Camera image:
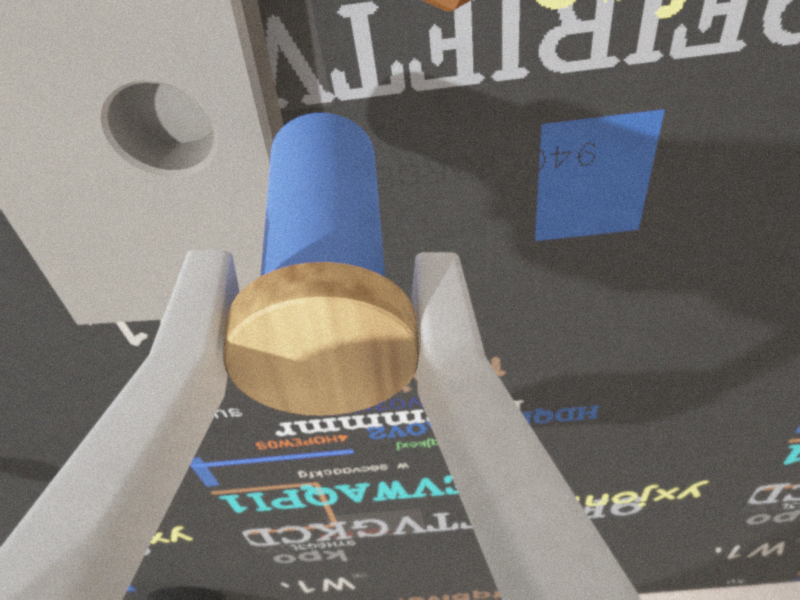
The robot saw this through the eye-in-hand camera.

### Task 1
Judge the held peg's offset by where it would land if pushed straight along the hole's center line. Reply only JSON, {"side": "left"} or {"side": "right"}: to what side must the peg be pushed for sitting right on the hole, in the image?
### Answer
{"side": "left"}

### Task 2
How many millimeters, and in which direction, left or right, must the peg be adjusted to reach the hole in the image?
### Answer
34 mm, left

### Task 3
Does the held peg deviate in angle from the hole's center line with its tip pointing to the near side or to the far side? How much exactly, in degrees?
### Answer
1° to the far side

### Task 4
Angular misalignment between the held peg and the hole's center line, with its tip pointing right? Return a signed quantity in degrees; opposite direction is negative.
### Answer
-2

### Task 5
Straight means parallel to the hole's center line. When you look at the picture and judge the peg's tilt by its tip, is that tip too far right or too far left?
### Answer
The tip is too far left.

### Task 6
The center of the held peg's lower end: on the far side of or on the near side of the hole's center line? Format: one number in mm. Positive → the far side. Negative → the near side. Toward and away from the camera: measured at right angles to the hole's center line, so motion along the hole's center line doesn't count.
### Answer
-12

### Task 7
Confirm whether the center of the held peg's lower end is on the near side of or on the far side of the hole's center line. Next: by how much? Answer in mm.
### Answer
12 mm to the near side
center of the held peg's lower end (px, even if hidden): [323, 152]
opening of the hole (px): [160, 131]
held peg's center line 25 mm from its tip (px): [323, 230]
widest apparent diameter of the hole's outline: 112 px
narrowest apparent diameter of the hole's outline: 81 px
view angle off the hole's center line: 38°
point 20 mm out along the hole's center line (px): [141, 189]
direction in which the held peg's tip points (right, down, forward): [-0.08, -0.75, 0.66]
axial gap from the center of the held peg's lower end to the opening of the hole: 9 mm
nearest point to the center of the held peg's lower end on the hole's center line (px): [151, 157]
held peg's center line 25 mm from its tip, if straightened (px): [318, 231]
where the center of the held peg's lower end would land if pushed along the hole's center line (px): [324, 127]
